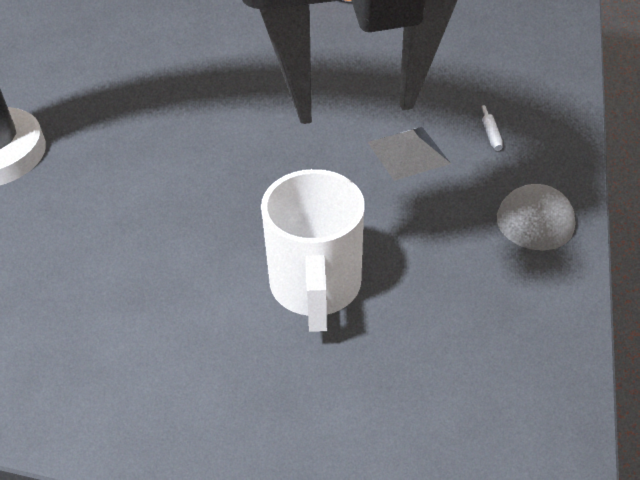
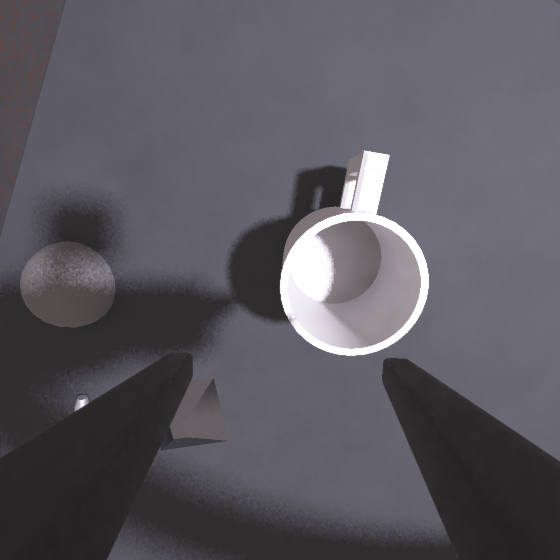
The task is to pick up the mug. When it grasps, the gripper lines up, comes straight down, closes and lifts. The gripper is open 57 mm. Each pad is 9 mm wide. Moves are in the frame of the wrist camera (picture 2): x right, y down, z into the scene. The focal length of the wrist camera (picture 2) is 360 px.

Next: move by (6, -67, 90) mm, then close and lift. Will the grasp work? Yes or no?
No

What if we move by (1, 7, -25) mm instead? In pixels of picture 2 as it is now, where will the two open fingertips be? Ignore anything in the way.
(172, 419) and (420, 426)

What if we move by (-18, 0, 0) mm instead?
(133, 365) and (322, 369)
